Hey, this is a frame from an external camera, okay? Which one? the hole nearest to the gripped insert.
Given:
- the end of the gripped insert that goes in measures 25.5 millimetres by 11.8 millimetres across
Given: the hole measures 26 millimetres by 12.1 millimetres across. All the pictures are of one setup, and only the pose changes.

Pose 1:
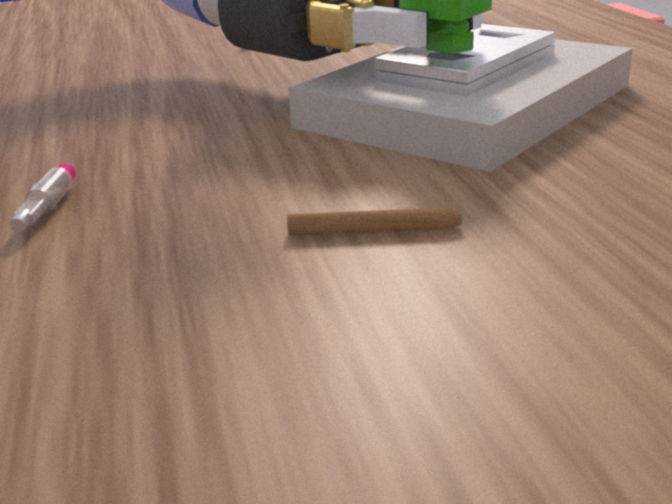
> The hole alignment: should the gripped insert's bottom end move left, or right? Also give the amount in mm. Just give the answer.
0 mm
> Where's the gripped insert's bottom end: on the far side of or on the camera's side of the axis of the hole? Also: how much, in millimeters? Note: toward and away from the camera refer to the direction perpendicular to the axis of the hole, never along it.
0 mm
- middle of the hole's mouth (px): (445, 55)
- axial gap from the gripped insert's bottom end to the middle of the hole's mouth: 3 mm

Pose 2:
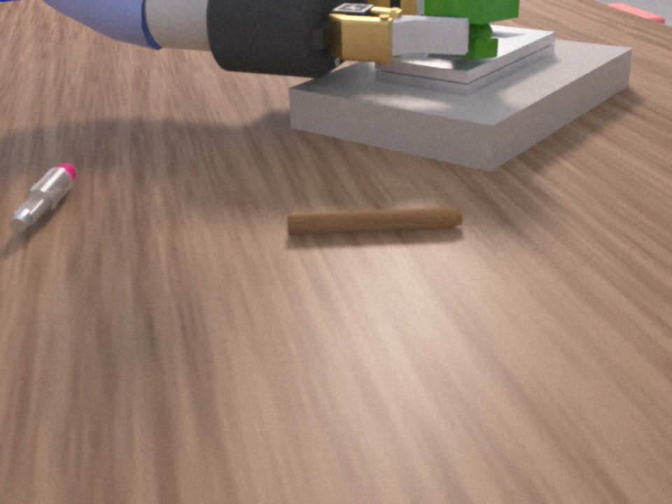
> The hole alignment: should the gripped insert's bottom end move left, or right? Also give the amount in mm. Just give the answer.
left, 12 mm
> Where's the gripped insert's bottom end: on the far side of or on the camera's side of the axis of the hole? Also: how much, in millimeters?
camera's side, 7 mm
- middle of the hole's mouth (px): (445, 55)
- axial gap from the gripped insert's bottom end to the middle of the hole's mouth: 1 mm

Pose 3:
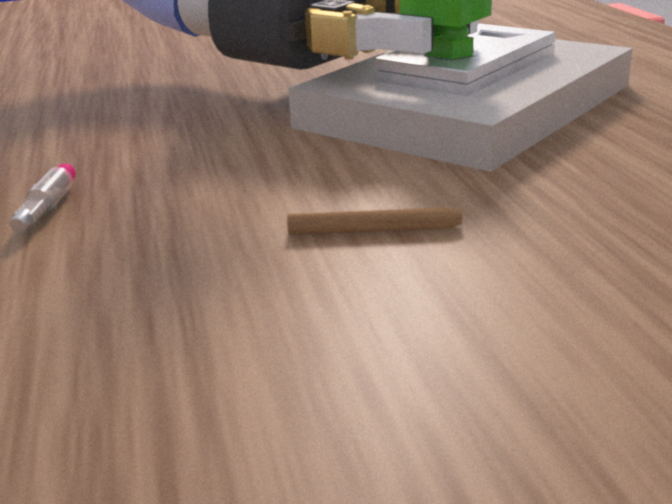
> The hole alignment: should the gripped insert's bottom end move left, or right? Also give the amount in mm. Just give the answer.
0 mm
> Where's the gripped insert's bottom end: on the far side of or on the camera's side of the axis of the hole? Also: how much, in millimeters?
0 mm
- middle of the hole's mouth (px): (445, 55)
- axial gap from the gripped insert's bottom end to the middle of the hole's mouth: 0 mm

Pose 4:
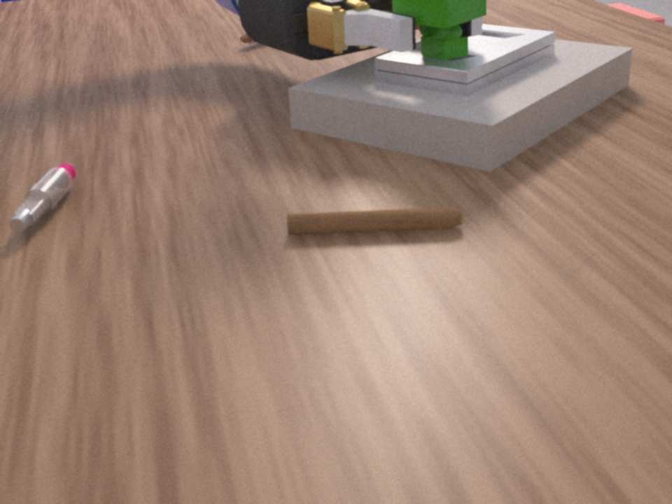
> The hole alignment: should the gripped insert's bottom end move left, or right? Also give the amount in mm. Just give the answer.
right, 2 mm
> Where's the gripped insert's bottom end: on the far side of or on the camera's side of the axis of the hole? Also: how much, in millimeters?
camera's side, 1 mm
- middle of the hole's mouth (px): (445, 55)
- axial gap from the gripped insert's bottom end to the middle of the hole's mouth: 0 mm

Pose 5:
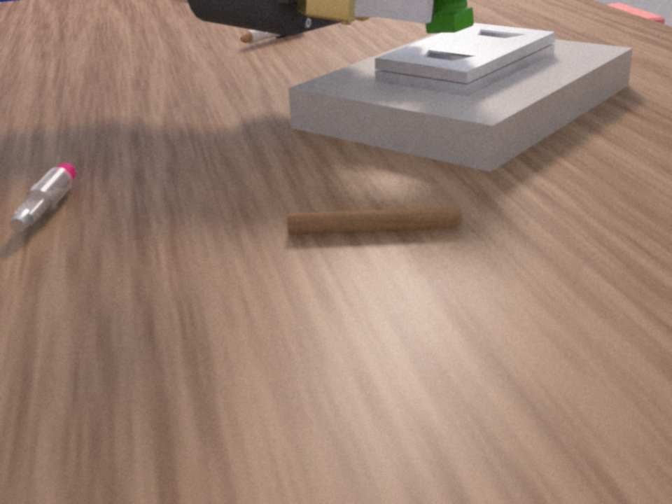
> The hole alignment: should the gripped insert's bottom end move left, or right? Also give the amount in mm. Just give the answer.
0 mm
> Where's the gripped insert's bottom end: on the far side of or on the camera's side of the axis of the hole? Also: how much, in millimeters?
0 mm
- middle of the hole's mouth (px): (445, 55)
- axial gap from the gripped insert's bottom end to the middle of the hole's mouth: 13 mm

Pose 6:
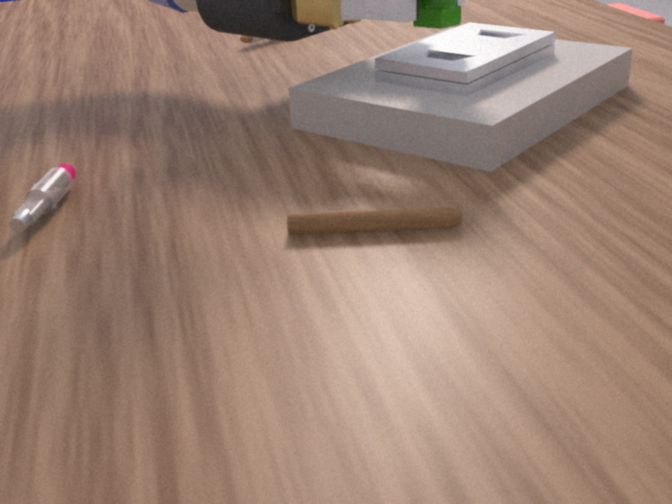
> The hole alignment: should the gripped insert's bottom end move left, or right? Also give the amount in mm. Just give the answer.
right, 6 mm
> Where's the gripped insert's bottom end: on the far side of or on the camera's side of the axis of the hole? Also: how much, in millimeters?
far side, 4 mm
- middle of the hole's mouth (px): (445, 55)
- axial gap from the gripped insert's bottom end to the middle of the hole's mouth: 14 mm

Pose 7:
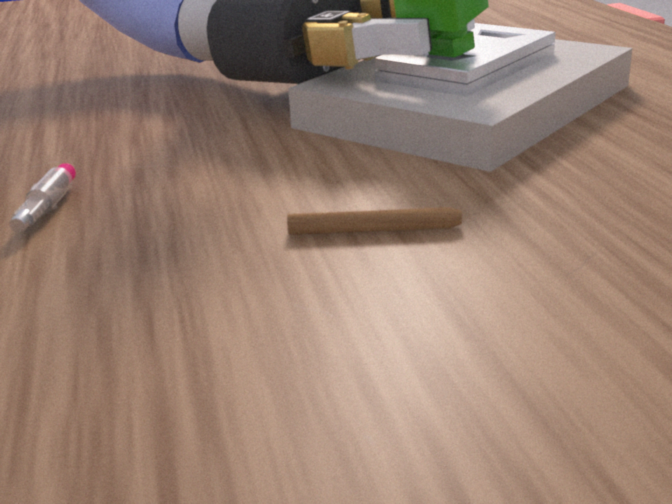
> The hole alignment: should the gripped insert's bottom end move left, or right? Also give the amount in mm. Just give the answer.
left, 1 mm
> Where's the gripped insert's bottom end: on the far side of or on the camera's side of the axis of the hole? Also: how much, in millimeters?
far side, 2 mm
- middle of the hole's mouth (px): (445, 55)
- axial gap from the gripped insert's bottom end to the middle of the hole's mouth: 1 mm

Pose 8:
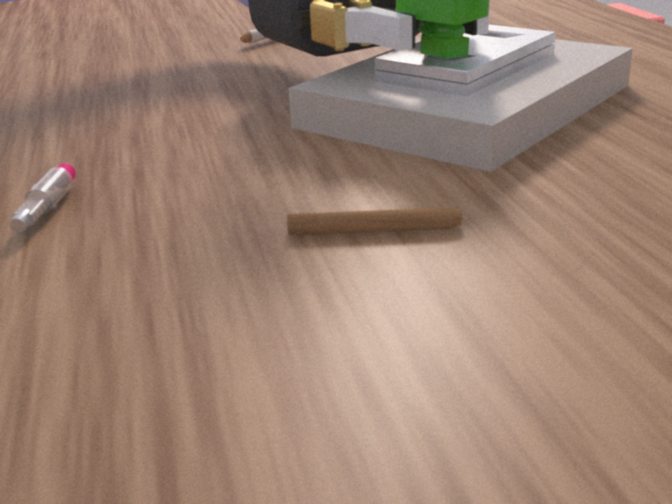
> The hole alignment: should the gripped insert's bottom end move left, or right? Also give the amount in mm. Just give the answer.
right, 3 mm
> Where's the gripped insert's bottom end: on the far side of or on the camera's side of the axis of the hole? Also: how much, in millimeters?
camera's side, 5 mm
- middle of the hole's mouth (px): (445, 55)
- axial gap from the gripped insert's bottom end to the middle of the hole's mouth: 2 mm
